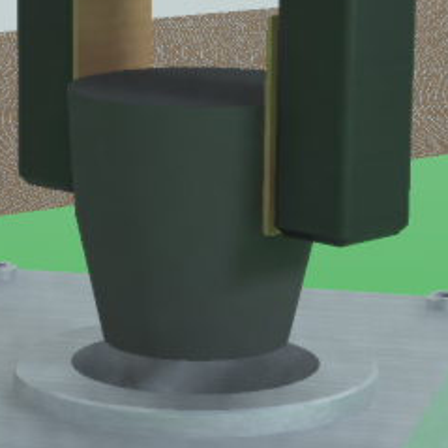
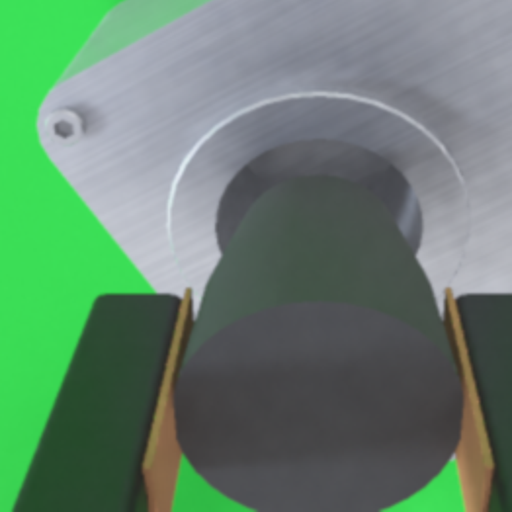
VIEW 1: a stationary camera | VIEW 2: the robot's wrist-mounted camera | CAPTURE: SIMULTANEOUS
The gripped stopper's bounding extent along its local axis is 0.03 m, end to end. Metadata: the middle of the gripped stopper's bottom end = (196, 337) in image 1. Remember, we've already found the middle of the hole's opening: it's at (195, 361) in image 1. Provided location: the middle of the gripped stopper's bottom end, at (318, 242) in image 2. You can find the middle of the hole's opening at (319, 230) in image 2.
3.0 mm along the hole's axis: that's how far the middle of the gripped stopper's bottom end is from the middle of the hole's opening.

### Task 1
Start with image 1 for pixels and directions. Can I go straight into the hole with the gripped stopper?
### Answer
Yes. It's lined up and straight, so slide it straight in.
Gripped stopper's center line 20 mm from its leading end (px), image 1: (197, 172)
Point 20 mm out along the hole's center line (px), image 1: (197, 197)
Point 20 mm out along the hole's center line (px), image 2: (319, 329)
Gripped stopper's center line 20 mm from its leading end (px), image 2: (318, 347)
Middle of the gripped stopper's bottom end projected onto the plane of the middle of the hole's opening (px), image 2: (318, 230)
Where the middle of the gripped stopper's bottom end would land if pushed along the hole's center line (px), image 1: (195, 361)
